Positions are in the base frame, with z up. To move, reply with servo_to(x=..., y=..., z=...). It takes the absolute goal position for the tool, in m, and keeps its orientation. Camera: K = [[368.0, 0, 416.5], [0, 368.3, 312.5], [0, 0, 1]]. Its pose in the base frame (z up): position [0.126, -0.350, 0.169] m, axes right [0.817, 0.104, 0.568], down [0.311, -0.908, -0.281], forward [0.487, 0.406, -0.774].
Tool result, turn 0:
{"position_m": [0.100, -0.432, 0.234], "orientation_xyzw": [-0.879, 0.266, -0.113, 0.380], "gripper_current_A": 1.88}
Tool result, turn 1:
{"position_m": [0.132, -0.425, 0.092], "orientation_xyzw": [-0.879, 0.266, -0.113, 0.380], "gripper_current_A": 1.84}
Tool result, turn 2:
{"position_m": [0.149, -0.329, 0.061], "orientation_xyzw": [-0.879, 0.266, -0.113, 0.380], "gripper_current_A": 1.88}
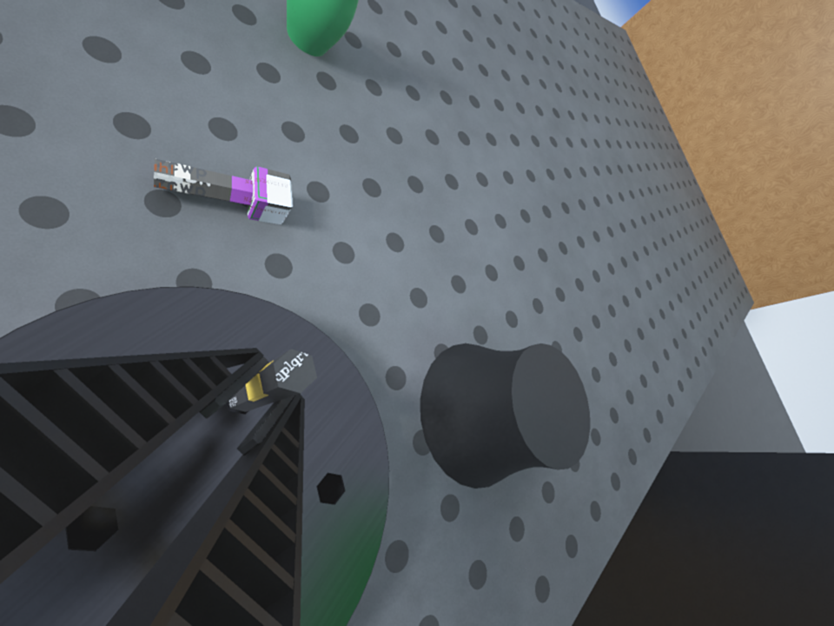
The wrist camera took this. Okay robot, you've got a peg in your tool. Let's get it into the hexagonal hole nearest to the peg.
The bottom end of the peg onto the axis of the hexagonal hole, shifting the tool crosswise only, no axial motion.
servo_to(x=0.149, y=-0.329, z=0.061)
